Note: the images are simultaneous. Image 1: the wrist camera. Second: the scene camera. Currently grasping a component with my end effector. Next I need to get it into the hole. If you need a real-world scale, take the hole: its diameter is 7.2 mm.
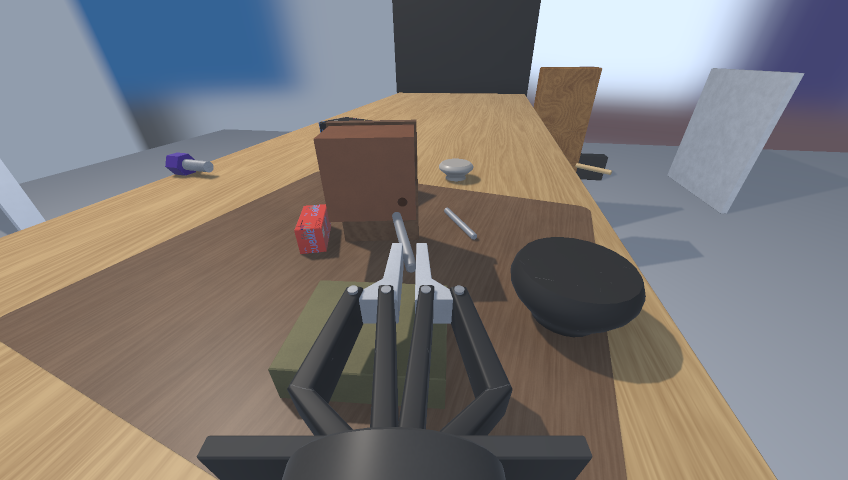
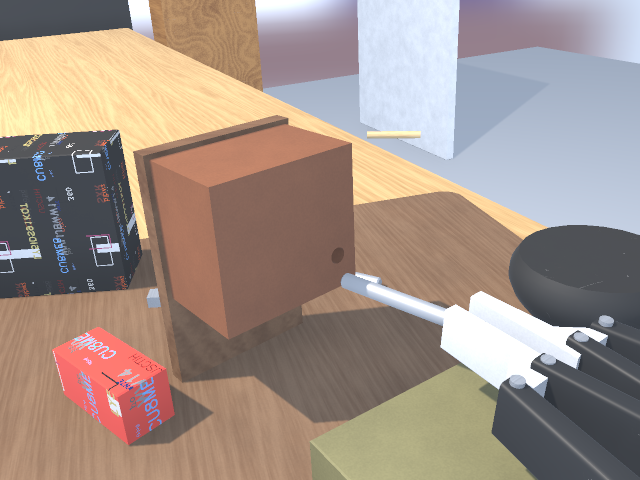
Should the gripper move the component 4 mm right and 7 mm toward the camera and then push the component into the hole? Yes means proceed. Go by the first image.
No. Tilt the component's rear end 10° left, pivoting on its tip. Then make that move, and push it straight in.
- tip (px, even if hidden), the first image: (396, 215)
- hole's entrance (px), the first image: (402, 202)
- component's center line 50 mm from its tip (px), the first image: (407, 254)
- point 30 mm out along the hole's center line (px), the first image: (401, 220)
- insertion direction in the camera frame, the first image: [-0.03, -0.51, 0.86]
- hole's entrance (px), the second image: (337, 255)
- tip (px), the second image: (344, 279)
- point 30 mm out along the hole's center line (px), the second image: (390, 280)
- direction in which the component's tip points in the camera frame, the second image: [-0.77, -0.26, 0.58]
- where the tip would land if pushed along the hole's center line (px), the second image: (330, 272)
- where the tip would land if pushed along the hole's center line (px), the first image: (396, 210)
